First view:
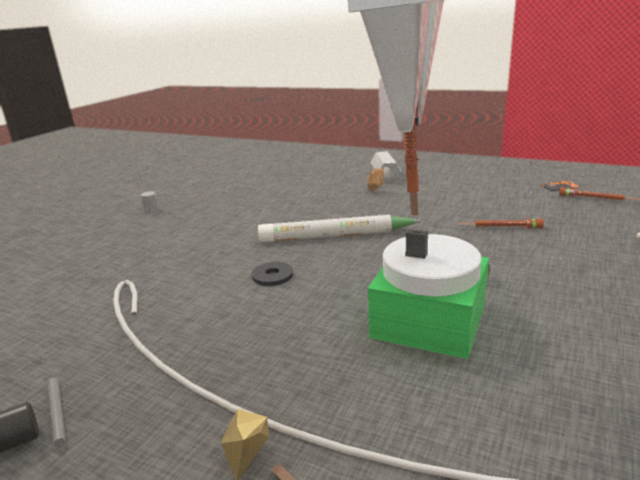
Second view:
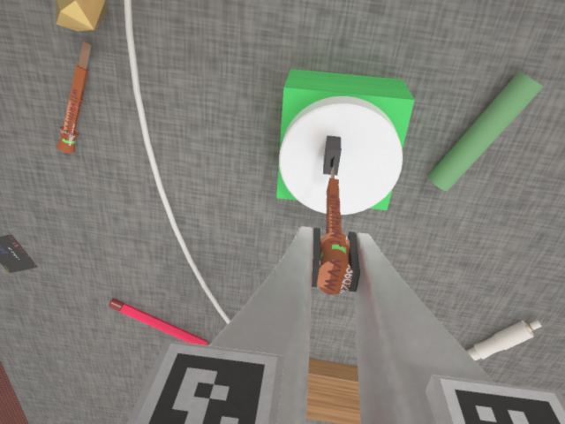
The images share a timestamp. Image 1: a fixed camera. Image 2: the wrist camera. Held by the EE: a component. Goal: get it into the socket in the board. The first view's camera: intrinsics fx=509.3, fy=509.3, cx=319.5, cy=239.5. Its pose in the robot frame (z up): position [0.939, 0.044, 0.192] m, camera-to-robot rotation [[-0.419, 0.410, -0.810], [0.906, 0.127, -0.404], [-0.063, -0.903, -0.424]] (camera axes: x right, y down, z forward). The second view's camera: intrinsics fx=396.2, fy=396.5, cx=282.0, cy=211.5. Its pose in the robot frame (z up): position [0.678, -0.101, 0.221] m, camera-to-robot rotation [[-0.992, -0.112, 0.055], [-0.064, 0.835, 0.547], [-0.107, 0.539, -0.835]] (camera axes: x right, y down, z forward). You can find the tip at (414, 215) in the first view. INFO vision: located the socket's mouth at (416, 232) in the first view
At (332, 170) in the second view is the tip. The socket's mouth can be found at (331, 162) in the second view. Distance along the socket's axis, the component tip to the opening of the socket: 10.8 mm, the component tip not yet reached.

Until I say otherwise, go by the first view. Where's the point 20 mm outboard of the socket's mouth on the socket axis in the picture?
(417, 200)
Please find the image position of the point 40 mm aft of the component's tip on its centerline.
(410, 147)
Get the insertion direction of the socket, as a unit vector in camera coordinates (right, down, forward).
[0.06, 0.90, 0.42]
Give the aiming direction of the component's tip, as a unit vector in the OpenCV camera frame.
[0.13, 0.91, 0.39]
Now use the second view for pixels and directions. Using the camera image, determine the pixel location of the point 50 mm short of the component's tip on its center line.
(333, 235)
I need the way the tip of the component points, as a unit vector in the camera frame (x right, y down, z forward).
[0.10, -0.47, 0.87]
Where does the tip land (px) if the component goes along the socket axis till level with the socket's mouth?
(332, 159)
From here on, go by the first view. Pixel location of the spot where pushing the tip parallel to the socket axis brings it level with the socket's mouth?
(414, 231)
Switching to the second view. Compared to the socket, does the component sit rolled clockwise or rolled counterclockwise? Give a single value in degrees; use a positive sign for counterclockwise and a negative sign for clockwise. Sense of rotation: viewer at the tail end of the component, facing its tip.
-5
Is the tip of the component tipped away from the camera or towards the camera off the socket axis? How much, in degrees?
away, 4°
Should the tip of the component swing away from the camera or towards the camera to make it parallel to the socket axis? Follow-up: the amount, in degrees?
towards, 4°
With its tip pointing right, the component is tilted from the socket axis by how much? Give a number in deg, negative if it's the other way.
-1
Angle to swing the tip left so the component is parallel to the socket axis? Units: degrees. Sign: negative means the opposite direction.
-1
